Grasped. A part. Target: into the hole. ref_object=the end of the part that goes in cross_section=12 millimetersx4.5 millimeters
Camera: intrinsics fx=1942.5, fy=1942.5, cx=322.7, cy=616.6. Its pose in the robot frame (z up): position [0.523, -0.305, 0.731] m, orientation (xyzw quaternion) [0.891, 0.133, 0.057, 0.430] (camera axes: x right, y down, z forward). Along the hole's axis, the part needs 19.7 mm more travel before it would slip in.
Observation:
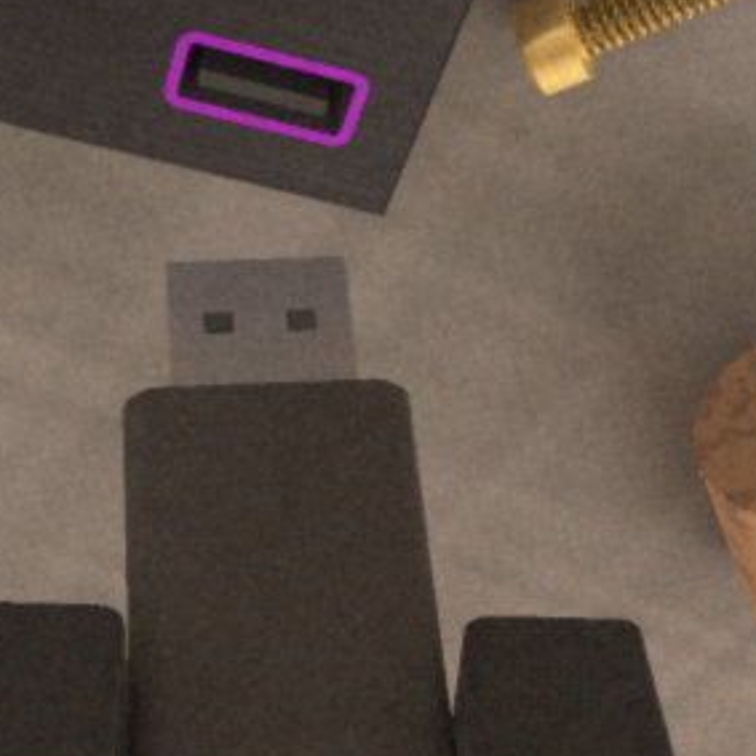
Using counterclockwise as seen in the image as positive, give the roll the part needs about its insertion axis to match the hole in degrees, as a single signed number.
-15

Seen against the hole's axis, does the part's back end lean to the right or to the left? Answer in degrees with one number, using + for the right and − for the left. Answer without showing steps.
5

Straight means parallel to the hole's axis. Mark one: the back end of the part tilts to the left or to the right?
right

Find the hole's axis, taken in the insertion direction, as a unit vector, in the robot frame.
[0.00, 0.00, -1.00]

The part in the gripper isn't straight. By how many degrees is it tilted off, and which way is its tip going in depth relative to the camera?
5°, tip toward the camera

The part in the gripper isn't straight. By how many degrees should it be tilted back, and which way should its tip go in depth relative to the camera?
5°, tip away from the camera

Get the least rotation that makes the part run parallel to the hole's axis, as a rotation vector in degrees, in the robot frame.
[-3, -6, 0]

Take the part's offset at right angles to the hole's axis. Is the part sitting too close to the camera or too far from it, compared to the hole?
Too far

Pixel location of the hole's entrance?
x=266, y=89

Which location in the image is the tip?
x=254, y=280

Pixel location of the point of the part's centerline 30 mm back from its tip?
x=284, y=662

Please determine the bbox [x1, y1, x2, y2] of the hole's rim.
[174, 40, 358, 136]

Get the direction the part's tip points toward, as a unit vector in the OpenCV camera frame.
[-0.08, -0.83, 0.55]

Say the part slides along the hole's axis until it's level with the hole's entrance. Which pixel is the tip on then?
x=264, y=97

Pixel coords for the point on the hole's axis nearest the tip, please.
x=256, y=272

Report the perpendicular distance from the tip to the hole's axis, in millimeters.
1 mm
